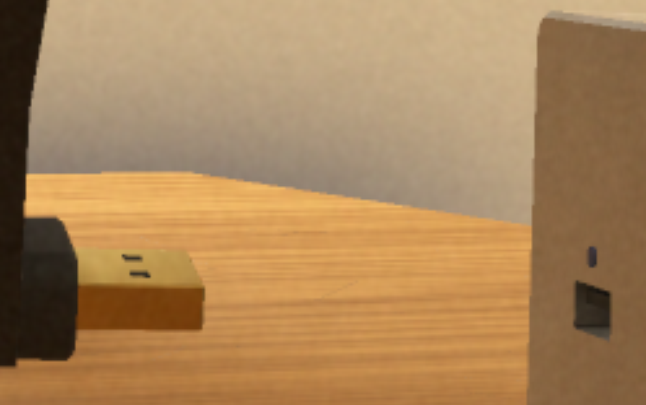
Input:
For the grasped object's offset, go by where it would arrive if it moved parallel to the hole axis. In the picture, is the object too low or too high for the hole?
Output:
It's too high in the picture.

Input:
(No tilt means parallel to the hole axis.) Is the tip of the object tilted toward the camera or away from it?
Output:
toward

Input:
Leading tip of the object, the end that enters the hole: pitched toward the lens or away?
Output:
Toward the lens
